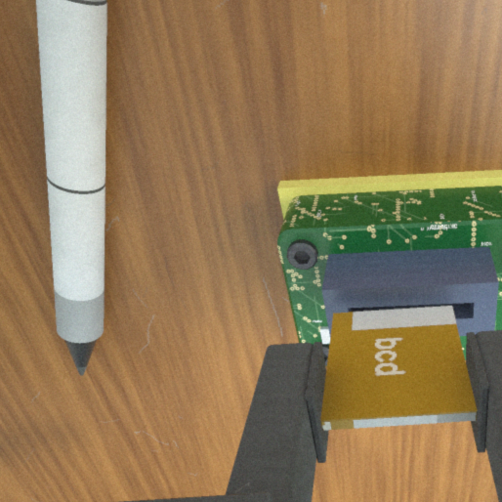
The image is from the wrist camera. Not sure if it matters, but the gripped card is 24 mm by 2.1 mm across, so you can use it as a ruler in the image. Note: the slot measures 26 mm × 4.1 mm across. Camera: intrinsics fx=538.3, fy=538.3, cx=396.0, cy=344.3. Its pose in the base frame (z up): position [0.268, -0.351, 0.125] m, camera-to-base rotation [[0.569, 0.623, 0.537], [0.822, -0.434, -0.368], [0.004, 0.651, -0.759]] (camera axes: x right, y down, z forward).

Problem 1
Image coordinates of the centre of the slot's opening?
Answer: (411, 313)

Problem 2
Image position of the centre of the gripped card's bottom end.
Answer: (392, 313)

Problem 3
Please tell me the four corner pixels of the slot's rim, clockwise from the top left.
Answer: (347, 308), (474, 302), (473, 318), (349, 323)

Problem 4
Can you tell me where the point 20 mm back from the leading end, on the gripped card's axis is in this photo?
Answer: (396, 373)

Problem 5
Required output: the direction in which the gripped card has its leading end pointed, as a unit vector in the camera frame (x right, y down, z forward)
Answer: [-0.04, -0.57, 0.82]

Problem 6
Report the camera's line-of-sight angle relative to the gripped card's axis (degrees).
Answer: 31.3°

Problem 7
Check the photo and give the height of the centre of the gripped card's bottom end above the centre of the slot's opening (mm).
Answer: 2.3 mm

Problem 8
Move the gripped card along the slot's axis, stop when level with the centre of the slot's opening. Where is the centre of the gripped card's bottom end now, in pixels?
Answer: (392, 306)

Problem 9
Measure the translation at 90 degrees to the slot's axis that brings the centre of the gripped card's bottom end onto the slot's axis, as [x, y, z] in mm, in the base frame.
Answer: [3.6, 2.1, 0.0]

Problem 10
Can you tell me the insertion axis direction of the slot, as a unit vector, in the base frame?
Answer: [0.00, 0.00, -1.00]

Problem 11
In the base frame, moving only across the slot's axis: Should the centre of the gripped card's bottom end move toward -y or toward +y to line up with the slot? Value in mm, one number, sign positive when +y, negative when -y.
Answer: 2.1

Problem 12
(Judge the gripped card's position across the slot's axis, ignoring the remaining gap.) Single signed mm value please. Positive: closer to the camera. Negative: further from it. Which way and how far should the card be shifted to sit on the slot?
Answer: -1.8

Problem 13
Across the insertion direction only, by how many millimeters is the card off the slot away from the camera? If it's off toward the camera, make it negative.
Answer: -1.8 mm

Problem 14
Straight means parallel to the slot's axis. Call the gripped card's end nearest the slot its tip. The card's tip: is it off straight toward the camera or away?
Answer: Away, by 6.0°.

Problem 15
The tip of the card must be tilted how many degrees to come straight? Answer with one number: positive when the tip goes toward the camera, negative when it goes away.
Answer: +6.0°
